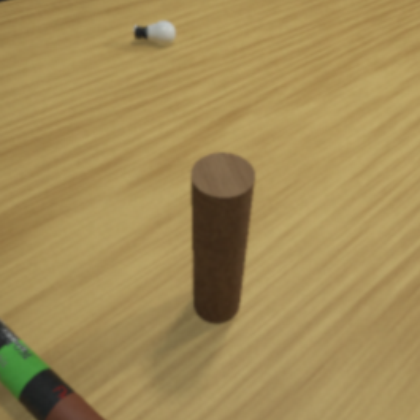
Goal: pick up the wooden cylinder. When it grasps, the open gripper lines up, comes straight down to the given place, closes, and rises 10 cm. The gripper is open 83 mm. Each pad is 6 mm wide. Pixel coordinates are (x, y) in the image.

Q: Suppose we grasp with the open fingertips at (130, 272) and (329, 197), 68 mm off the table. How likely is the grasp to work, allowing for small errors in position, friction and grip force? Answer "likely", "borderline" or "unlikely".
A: borderline
